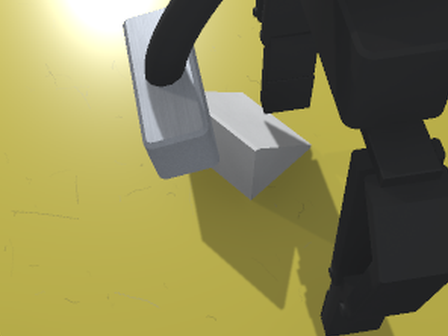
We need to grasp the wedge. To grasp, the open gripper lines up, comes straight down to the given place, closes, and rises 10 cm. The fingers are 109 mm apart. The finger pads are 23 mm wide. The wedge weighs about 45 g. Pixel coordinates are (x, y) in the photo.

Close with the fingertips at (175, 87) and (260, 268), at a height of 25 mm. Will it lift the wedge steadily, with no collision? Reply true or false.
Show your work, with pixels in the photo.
Way in: clear.
The fingers overlap it by 18 mm from their tips.
They meet a corner or a slope.
That's too steep for friction to hold.
Answer: false
